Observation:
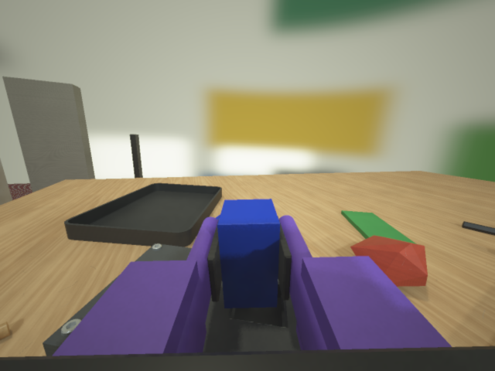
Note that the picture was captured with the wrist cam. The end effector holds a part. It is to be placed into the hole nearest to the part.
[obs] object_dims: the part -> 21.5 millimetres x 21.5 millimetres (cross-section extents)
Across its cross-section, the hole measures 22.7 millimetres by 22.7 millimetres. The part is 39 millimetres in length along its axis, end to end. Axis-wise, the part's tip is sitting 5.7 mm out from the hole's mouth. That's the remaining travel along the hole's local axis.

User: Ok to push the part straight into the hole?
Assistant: No. Swing the part's tail end 3 deg right and 4 deg to the far side, pivoting on its tip. Roll it 8 deg clockwise, as seen from its tail end. Shift the part 5 mm right. Then push it straight in.
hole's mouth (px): (259, 298)
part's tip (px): (250, 286)
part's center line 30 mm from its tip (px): (248, 230)
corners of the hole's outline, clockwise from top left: (239, 277), (282, 283), (285, 325), (230, 316)
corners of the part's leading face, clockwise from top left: (229, 269), (270, 268), (276, 307), (224, 308)
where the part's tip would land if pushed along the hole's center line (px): (249, 296)
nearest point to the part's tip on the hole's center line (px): (260, 287)
